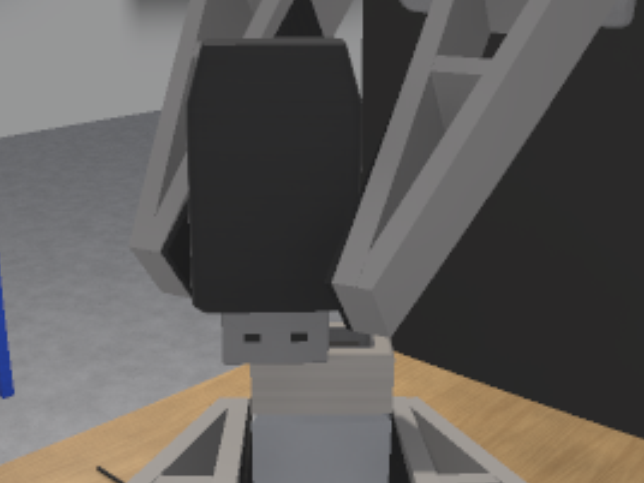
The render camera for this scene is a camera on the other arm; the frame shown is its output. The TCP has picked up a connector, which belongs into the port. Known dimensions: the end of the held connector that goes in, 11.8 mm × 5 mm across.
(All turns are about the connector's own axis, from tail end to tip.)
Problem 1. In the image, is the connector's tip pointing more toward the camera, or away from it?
away

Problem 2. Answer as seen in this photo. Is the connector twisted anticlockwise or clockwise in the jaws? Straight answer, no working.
anticlockwise

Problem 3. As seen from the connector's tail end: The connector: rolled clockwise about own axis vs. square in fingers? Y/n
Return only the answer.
no

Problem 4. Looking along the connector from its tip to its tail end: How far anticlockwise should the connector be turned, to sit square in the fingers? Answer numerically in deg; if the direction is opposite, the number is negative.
29
